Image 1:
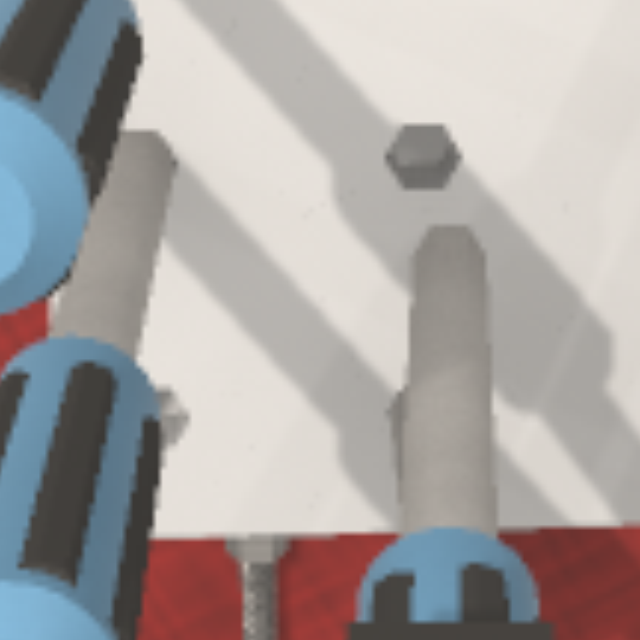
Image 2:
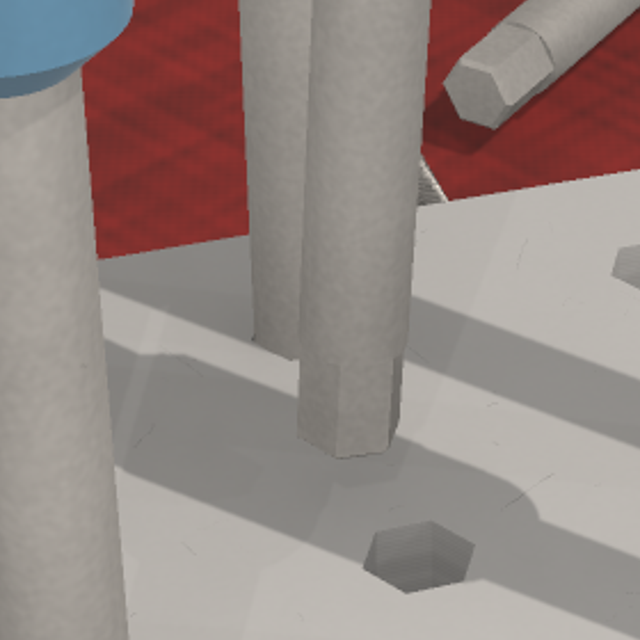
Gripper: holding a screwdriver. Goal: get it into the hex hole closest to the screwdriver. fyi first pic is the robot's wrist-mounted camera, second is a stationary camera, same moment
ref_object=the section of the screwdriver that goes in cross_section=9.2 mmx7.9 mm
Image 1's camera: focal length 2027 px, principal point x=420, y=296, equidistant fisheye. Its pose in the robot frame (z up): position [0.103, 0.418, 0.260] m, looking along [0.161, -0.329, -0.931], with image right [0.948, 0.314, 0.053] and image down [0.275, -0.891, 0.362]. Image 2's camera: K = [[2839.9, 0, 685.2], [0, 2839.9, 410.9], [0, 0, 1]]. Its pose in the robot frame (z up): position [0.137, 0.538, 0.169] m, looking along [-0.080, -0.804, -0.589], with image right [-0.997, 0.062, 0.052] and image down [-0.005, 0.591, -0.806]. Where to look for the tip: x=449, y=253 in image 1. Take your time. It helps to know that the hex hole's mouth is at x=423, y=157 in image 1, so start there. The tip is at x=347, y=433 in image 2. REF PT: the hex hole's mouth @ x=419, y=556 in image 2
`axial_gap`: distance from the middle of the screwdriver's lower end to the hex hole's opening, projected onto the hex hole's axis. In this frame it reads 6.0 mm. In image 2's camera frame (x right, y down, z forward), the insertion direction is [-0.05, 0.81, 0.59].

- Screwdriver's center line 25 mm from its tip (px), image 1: x=449, y=330
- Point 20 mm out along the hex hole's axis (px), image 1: x=432, y=208
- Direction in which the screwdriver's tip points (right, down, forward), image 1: [0.01, -0.37, 0.93]
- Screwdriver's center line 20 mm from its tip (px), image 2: x=358, y=234
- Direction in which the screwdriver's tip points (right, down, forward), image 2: [-0.11, 0.82, 0.56]
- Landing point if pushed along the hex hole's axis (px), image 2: x=349, y=489
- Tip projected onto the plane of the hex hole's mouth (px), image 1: x=446, y=237
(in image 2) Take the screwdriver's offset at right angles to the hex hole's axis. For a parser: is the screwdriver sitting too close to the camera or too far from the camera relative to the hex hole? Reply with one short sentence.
It is too far from the camera.
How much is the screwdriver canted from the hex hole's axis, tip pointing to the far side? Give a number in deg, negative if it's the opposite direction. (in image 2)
-1
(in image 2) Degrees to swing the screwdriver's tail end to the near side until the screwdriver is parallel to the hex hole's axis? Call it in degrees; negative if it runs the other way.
+1
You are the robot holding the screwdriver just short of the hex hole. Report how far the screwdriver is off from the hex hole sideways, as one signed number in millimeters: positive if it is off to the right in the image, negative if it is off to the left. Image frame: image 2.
-5.9 mm
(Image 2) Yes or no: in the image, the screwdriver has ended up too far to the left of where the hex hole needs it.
Yes
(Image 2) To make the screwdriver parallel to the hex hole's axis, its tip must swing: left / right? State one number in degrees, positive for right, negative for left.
+4
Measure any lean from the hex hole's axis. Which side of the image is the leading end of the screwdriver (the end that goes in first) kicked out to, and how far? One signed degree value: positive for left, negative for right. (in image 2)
4°
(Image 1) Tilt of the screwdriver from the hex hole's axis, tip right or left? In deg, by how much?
4° right
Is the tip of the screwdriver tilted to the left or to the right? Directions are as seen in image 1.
The tip is tilted to the right.
